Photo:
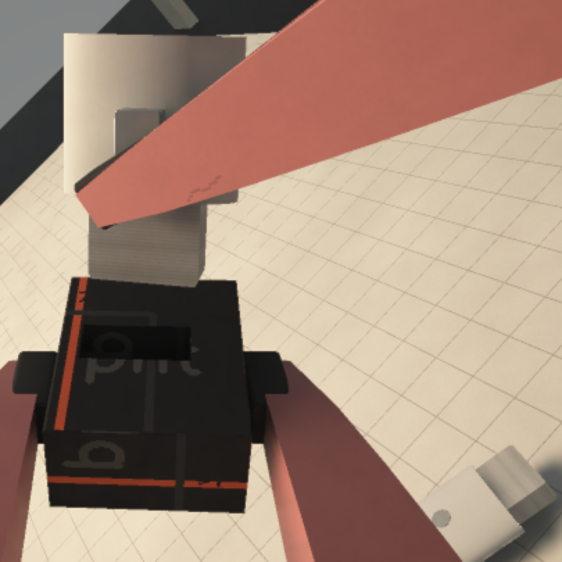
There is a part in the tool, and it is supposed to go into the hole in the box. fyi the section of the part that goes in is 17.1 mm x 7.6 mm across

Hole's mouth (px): (135, 342)
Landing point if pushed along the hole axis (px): (146, 335)
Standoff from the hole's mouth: 11.9 mm
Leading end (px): (147, 276)
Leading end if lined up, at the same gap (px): (135, 283)
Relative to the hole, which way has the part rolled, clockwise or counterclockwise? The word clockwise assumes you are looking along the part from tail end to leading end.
Clockwise
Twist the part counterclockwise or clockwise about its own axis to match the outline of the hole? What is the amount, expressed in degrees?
11° counterclockwise
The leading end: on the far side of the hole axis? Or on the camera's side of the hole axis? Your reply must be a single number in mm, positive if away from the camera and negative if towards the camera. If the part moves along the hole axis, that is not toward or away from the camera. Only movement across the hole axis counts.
1.8
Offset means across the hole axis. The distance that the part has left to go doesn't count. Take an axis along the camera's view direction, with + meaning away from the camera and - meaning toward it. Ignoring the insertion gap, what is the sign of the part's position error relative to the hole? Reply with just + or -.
+
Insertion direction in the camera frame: [0.01, 0.83, 0.55]
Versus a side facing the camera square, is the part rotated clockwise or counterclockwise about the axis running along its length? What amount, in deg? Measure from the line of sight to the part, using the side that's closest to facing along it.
12° clockwise
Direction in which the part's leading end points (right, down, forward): [-0.02, 0.97, 0.25]
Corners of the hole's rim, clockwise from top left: (83, 324), (190, 326), (191, 360), (78, 358)
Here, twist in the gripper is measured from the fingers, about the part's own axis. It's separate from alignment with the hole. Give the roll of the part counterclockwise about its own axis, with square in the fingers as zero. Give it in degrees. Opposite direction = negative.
18
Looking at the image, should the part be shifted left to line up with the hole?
Yes
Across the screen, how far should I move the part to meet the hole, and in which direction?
1.8 mm to the left
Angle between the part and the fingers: 60°
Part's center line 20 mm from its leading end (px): (150, 149)
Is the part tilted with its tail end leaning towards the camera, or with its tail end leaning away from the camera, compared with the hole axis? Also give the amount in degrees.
19° away
